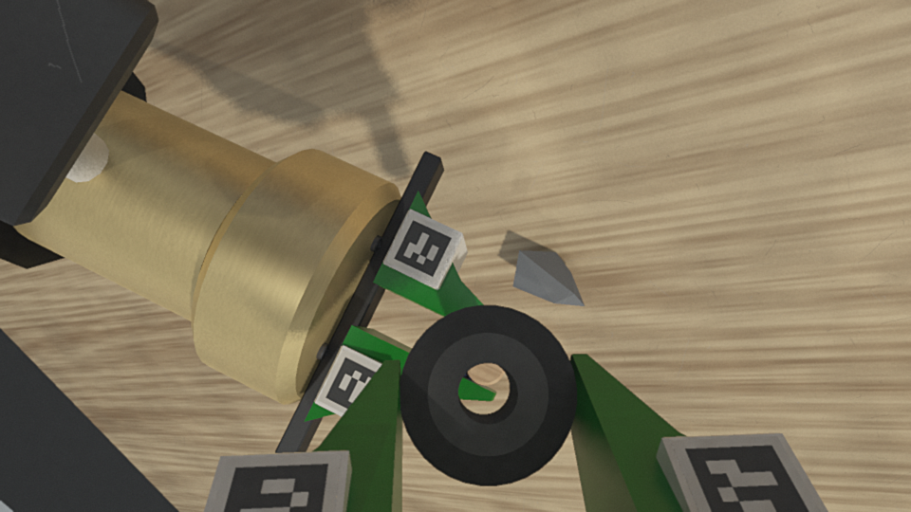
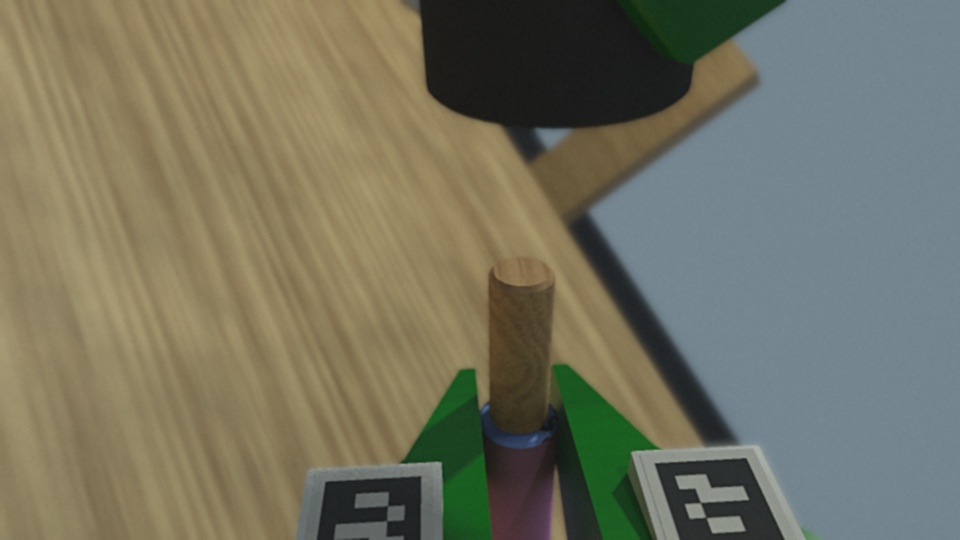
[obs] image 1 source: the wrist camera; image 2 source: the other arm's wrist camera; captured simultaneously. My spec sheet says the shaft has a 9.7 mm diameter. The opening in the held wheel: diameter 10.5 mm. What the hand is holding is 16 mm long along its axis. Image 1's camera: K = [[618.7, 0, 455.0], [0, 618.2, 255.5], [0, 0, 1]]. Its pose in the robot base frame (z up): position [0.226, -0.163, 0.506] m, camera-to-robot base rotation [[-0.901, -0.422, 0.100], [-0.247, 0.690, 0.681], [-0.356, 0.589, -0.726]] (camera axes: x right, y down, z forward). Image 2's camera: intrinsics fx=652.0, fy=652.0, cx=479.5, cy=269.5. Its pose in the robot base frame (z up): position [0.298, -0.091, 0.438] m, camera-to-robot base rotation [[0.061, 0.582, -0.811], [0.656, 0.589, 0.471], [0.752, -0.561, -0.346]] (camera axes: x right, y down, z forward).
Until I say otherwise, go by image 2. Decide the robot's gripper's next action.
Tilt the held wheel's rear end 2° further from the camera, pivoting on its leading end. Move the held wheel 3.5 mm to the left and 0.9 mm further from the camera. Then guide it straight on.
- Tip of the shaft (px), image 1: (486, 365)
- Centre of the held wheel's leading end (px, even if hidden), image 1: (483, 387)
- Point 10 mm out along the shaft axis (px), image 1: (489, 368)
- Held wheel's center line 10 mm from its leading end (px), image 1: (486, 391)
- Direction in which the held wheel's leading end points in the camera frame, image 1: [-0.01, 0.14, 0.99]
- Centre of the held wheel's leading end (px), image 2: (555, 84)
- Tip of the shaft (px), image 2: (521, 270)
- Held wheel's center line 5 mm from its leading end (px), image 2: (557, 41)
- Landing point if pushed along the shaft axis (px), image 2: (546, 274)
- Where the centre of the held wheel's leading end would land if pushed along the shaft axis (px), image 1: (475, 375)
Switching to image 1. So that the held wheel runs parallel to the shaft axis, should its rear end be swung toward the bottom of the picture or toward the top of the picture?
Down
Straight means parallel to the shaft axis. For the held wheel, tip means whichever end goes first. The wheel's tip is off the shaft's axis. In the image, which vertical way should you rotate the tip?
Up
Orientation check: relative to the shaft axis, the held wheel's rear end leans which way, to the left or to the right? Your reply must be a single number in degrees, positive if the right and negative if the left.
-1
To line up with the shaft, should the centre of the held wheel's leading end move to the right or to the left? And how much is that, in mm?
2.7 mm right
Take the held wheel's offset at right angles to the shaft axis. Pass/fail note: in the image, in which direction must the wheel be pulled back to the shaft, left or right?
Right
